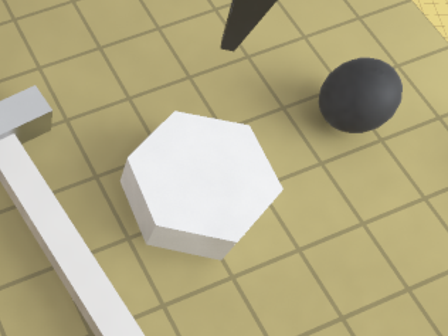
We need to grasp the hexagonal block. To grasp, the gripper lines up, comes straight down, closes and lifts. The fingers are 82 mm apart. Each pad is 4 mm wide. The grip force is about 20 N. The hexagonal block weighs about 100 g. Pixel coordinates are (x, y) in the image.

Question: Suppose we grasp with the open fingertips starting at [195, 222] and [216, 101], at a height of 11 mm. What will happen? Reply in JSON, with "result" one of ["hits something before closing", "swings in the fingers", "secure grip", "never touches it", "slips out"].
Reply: {"result": "hits something before closing"}
